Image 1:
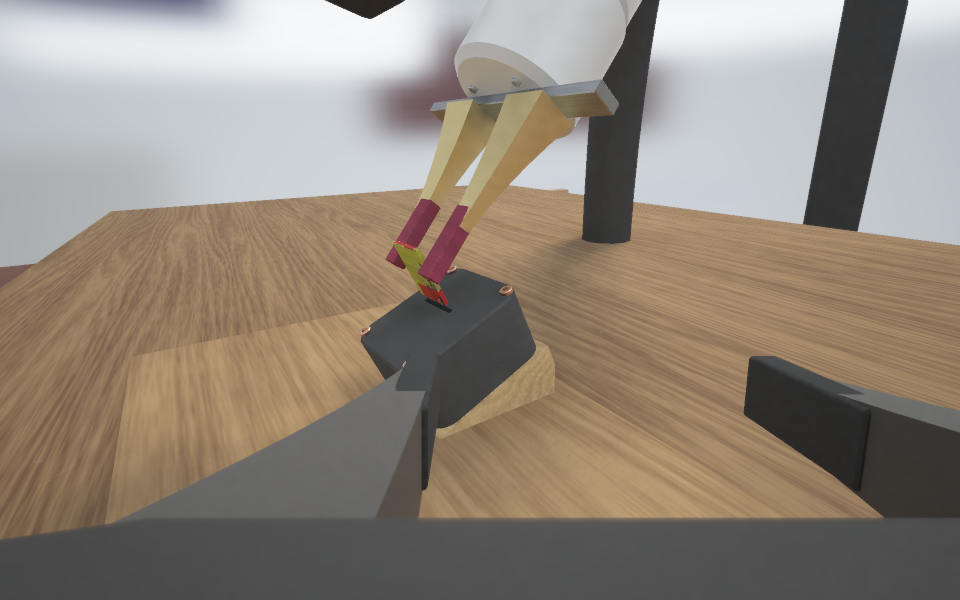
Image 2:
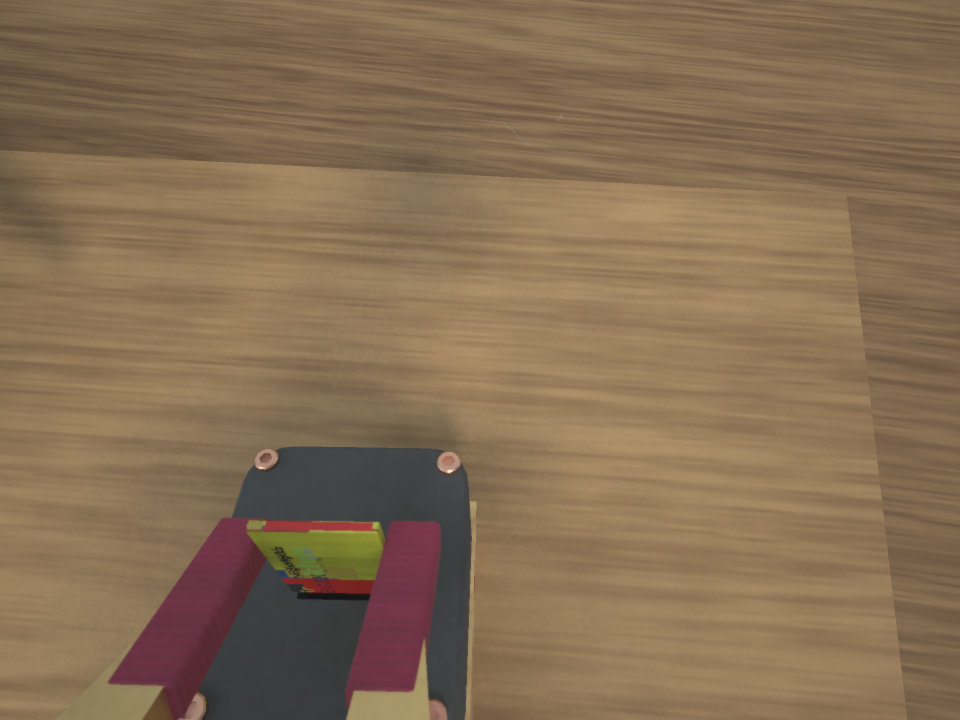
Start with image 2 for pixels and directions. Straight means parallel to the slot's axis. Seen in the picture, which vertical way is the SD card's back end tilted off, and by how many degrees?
Up, 2°

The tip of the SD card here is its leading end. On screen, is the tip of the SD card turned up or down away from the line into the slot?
down
